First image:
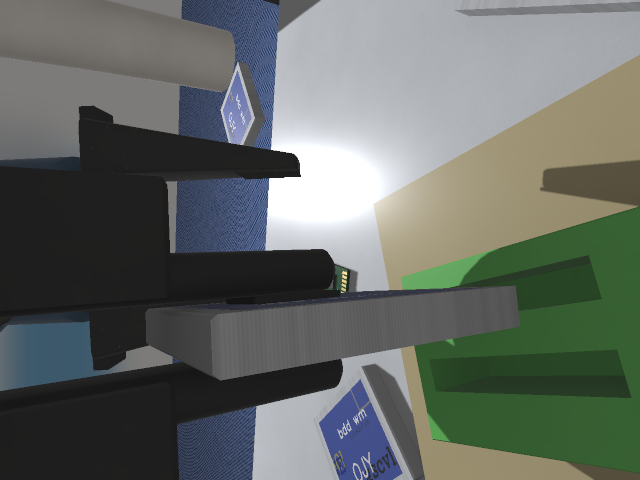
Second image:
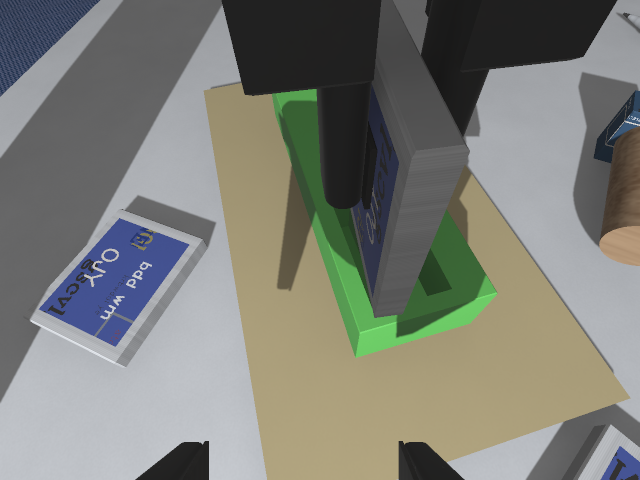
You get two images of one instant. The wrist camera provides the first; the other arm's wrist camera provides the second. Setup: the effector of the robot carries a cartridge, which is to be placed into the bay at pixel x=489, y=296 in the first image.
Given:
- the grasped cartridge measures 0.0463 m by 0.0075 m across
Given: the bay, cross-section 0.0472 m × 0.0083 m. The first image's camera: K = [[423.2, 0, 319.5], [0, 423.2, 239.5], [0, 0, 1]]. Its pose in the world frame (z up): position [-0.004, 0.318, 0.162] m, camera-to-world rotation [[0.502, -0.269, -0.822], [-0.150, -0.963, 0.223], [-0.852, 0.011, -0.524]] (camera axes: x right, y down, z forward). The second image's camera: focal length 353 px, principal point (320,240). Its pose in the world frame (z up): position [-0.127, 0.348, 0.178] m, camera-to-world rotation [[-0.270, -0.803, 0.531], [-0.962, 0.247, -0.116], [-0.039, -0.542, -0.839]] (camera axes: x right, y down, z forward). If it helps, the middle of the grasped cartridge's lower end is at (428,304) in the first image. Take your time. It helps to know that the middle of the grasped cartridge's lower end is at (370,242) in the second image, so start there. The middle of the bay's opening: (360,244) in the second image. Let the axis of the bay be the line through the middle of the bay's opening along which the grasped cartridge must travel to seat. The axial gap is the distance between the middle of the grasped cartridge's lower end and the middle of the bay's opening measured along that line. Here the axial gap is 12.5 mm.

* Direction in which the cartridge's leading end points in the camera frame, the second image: [0.05, 0.54, 0.84]
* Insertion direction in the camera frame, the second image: [0.04, 0.54, 0.84]

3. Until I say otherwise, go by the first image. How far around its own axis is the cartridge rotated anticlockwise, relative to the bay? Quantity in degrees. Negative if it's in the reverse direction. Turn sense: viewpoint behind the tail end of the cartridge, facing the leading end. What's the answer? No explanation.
-8

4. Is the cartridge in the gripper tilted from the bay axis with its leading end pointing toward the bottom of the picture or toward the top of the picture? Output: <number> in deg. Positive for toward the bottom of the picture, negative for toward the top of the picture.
1
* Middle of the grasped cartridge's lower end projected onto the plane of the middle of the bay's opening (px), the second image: (367,263)
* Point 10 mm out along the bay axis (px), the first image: (460,300)

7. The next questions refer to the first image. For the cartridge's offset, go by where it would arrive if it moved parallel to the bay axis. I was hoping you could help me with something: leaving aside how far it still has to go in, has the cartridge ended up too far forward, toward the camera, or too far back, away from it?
back

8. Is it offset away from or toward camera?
Away
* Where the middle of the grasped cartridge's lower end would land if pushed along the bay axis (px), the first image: (464,300)
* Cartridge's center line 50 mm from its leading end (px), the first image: (216,329)
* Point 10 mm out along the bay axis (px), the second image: (362,227)
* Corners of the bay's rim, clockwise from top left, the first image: (416,295), (588,255), (601,299), (422,325)
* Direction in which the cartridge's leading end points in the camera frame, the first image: [0.85, 0.00, 0.52]
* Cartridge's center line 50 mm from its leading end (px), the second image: (390,92)

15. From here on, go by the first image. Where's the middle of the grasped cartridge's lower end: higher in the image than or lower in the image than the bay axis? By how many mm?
Lower, 0.1 mm
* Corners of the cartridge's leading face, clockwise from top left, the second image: (347,187), (365,184), (399,313), (376,316)

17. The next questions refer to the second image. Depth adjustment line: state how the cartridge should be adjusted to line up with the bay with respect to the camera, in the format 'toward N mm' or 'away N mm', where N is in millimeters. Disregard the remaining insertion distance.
away 6.8 mm
